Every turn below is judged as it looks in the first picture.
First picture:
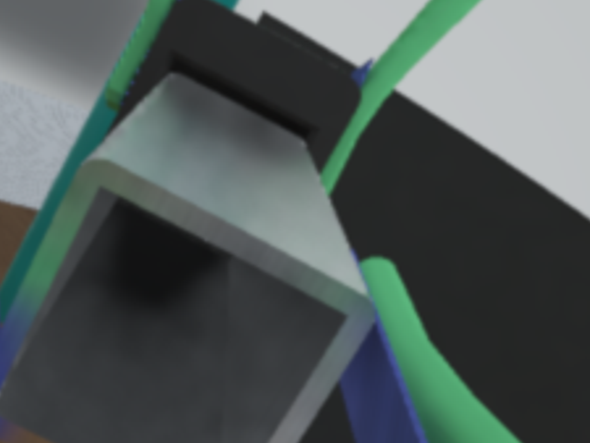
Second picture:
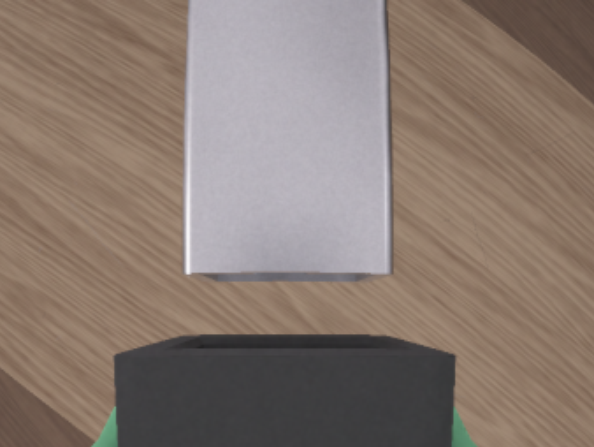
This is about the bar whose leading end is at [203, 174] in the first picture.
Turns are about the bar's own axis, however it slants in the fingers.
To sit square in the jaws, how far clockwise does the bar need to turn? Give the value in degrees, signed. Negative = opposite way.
-27
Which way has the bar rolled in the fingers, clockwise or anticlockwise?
clockwise
